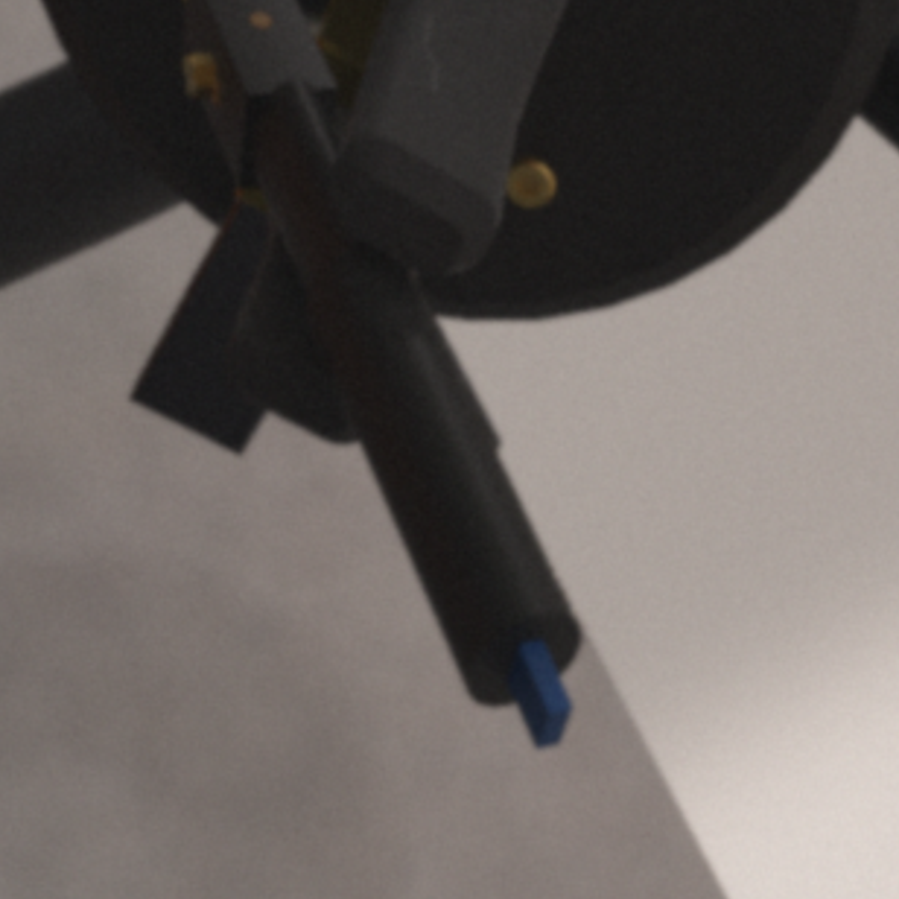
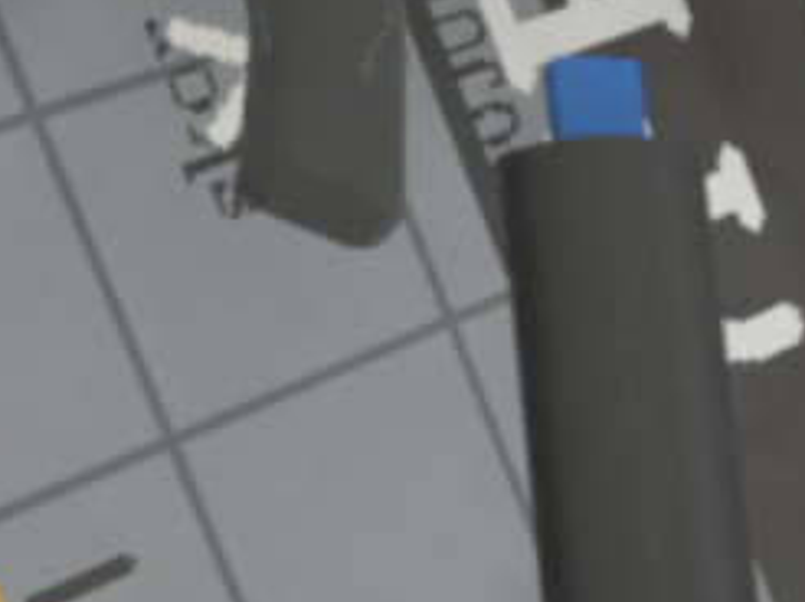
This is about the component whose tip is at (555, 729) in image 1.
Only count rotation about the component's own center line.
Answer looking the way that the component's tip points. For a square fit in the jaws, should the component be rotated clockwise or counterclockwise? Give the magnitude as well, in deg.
Counterclockwise, 23°

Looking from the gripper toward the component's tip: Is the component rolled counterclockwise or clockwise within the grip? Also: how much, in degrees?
Clockwise, 23°

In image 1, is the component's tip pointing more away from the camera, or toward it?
Toward
